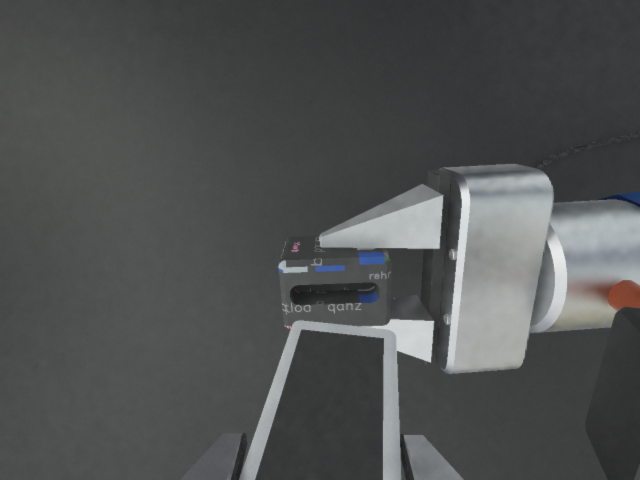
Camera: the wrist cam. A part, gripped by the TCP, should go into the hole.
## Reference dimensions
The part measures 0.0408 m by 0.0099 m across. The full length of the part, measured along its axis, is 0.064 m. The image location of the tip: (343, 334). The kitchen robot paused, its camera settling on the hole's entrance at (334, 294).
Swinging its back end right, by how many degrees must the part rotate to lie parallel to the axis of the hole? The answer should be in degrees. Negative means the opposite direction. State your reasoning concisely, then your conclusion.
Tip at (343, 334)
50 mm back along its center line: (322, 466)
If it were straight, that would be at (353, 450)
The difference has a component of 32.4 px left
At about 3.83 px/mm, that's 32.4 / 3.83 = 8.5 mm
Its back end leans asin(8.5 / 50) = 10° that way, so its tip points right
So: 10
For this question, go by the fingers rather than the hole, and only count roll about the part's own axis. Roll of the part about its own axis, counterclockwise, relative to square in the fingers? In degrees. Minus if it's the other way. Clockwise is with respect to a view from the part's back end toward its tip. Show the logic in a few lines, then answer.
Across its tip, its midline runs from (292, 328) to (396, 339)
Square in the fingers, that would run from (292, 328) to (396, 340)
So it's rolled about 1° counterclockwise
So: 1
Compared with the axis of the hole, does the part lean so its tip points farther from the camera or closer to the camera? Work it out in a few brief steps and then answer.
If it were straight, the part would be seen about 35° from end-on
It's seen about 44° from end-on
Its back end leans 44 - 35 = 9° farther from the camera, so its tip points closer to the camera
So: Closer
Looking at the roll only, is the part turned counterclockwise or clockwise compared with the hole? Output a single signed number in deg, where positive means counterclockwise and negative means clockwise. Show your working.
Across its tip, its midline runs from (292, 328) to (396, 339)
Matched to the hole, that would run from (292, 330) to (396, 338)
So it's rolled about 3° clockwise
So: -3
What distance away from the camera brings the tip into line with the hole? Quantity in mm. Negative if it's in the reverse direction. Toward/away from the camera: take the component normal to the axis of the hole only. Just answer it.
-3.4
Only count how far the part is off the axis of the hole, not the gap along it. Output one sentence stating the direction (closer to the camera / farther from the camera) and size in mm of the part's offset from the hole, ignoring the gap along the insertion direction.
The part is 3.4 mm farther from the camera.
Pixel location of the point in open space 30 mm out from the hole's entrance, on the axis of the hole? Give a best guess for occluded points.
(337, 332)
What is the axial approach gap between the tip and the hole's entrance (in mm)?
26.5
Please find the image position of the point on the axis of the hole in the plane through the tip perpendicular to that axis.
(336, 327)
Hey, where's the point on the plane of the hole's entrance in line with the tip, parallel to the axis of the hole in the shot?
(339, 300)
